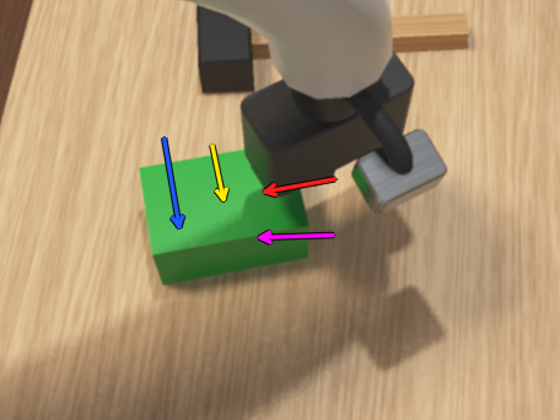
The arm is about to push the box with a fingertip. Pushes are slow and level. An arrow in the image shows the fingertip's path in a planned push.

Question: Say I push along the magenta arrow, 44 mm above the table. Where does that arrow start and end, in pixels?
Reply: From [332, 235] to [260, 237]

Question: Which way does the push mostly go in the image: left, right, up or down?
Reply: left

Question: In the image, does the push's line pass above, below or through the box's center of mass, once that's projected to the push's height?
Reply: Below it

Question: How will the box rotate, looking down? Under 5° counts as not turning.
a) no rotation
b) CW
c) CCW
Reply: b
